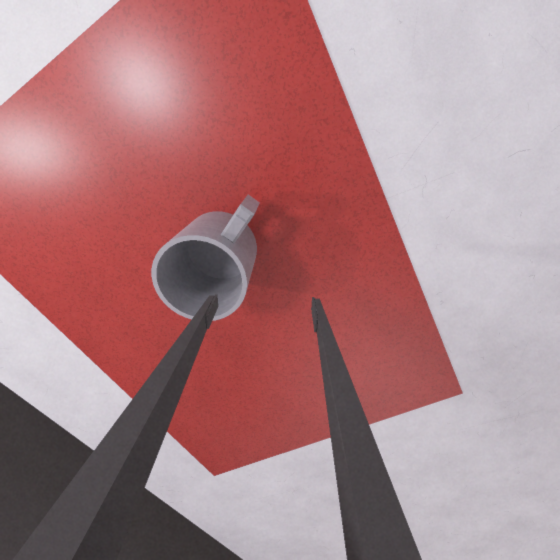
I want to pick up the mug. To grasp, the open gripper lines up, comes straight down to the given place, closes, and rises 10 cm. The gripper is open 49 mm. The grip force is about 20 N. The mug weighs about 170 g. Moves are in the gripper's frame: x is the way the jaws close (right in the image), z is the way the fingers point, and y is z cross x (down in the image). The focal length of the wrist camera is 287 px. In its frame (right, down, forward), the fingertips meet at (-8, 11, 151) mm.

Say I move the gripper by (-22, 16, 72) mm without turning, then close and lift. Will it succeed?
Yes.

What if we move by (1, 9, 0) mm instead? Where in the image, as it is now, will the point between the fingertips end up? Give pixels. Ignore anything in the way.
(266, 316)

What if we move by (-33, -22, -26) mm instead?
(178, 285)

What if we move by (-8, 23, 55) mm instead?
(260, 290)

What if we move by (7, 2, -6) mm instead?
(277, 311)
